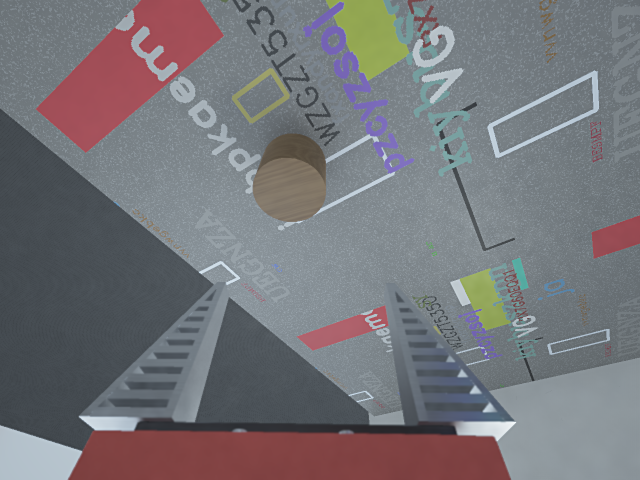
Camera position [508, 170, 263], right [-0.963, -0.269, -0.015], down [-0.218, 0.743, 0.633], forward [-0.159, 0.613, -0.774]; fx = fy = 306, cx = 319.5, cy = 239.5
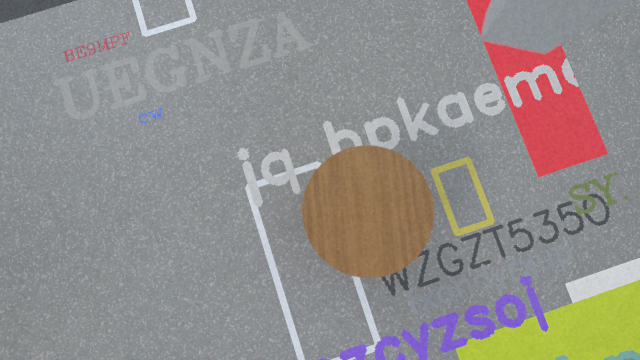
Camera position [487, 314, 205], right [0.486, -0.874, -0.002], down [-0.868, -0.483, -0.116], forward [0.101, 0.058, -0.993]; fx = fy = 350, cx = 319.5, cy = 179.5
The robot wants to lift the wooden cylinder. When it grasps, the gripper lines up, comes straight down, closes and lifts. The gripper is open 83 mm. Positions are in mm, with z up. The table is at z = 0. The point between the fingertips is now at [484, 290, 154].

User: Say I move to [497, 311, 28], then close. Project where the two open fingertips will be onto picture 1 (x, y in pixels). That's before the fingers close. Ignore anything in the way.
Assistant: [246, 193] and [340, 193]

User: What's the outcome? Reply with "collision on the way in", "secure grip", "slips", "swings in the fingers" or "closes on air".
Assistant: secure grip

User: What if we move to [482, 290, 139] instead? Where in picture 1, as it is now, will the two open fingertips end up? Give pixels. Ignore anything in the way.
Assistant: [238, 268] and [384, 269]

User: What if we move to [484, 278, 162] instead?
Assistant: [226, 283] and [397, 284]

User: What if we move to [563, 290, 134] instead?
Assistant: [89, 232] and [242, 232]

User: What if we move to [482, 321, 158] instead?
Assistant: [225, 327] and [368, 328]
